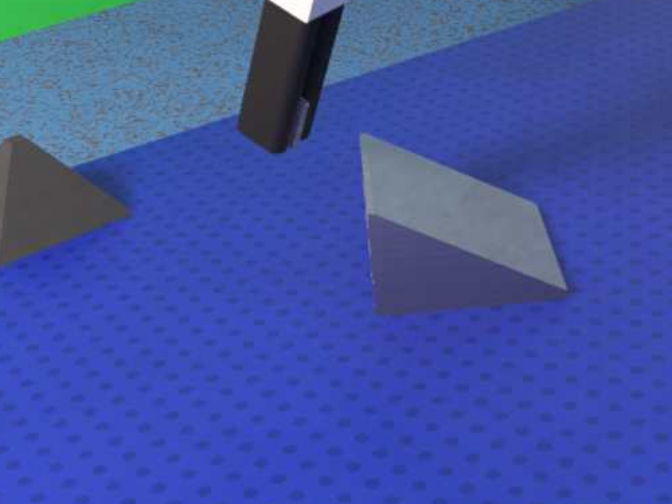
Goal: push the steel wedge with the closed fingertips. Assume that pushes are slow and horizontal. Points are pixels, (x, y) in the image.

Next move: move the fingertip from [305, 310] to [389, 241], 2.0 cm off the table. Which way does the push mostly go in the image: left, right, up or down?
right

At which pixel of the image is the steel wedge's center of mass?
[434, 230]

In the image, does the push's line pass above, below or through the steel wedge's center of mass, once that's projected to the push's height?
Through it

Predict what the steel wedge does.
It slides along with almost no turn.
